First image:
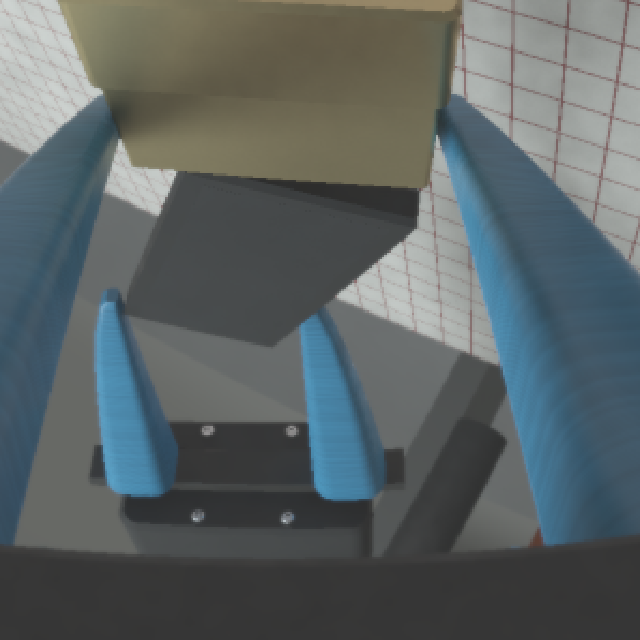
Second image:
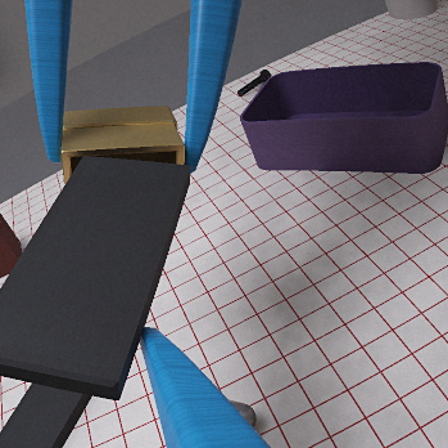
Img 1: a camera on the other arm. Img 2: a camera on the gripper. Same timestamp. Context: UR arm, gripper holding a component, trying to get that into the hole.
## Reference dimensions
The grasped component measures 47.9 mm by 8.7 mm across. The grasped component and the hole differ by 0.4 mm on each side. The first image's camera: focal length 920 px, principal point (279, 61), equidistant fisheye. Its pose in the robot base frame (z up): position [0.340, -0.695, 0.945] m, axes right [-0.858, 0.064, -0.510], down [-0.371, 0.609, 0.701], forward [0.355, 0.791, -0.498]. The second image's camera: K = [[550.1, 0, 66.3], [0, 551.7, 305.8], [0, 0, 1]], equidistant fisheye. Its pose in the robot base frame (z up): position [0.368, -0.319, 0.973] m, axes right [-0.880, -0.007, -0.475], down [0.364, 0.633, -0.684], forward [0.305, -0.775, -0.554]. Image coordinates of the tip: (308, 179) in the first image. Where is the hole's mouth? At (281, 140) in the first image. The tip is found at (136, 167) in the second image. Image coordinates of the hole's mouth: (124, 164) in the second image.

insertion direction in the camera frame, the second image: [0.00, -0.64, 0.77]
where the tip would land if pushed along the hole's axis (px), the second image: (134, 158)
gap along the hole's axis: 9.4 mm
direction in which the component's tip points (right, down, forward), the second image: [0.33, -0.68, 0.65]
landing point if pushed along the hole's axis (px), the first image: (306, 154)
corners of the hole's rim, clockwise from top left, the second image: (69, 158), (176, 152), (176, 171), (71, 177)
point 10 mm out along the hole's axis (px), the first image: (285, 167)
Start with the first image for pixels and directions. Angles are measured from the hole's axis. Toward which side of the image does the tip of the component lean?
Right
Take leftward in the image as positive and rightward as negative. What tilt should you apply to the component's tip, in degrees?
18°
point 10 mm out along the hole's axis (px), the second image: (125, 173)
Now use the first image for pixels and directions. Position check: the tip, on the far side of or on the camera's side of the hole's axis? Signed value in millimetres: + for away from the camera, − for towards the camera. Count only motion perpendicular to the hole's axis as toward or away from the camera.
-3.7
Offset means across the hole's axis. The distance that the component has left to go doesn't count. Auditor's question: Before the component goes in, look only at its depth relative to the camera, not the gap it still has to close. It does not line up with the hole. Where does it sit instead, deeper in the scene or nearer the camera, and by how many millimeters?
Nearer the camera, 3.7 mm
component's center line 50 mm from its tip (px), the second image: (105, 233)
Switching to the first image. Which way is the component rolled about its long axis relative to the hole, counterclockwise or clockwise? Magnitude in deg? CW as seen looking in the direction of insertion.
counterclockwise, 1°
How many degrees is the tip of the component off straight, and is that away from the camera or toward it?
9°, toward the camera
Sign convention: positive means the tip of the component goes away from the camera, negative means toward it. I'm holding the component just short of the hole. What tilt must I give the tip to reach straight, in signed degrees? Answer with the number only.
9
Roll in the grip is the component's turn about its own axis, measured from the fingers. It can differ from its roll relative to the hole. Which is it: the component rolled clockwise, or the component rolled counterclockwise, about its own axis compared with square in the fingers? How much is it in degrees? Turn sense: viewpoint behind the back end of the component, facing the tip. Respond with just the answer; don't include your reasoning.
counterclockwise, 8°
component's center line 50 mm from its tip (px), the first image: (250, 254)
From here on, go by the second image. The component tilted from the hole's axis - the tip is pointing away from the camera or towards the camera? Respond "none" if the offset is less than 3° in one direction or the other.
none
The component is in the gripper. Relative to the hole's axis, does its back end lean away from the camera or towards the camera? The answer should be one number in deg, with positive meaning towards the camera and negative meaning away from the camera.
-1
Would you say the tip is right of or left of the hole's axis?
right
